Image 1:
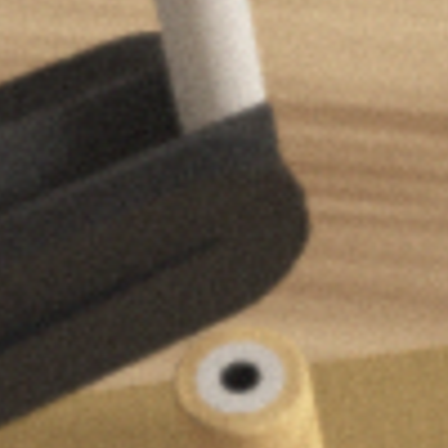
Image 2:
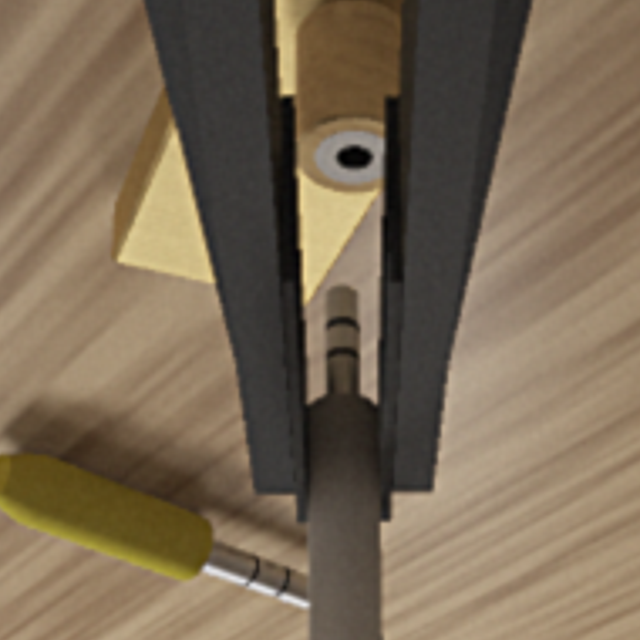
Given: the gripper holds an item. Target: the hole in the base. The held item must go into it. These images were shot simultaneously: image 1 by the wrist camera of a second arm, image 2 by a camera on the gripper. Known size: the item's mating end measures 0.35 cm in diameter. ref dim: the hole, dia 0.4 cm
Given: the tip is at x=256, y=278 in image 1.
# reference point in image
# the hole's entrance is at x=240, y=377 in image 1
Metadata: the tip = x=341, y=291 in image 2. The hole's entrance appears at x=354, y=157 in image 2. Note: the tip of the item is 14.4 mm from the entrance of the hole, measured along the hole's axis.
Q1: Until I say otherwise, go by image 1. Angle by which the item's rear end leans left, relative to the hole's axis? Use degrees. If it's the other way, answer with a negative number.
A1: 0
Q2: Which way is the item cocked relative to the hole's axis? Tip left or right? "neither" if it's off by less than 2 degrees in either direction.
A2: neither
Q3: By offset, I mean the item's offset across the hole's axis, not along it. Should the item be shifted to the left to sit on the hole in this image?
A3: Yes
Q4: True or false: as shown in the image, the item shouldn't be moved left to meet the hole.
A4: False
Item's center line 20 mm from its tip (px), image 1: x=225, y=125
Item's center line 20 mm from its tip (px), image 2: x=343, y=464
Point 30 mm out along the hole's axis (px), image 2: x=357, y=409
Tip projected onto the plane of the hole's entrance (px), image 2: x=340, y=176
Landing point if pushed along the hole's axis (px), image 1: x=275, y=375
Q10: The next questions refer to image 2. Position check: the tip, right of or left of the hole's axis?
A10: Left
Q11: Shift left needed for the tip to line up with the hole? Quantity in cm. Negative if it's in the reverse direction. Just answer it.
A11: -0.15
